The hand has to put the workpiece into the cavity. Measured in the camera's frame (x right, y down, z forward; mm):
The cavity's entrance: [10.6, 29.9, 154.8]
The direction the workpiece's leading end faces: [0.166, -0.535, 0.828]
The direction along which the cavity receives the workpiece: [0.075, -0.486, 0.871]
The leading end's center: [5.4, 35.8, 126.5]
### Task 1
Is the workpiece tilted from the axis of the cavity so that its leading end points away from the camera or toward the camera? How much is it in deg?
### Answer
Toward, 4 degrees

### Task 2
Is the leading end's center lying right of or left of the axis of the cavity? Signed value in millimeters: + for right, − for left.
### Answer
-3.1

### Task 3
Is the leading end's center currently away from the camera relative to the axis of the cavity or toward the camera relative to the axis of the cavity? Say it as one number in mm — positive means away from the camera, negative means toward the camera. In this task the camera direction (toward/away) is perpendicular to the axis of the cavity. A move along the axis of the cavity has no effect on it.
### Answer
-8.7

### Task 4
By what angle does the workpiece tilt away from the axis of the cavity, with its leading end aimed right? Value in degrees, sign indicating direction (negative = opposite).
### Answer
5
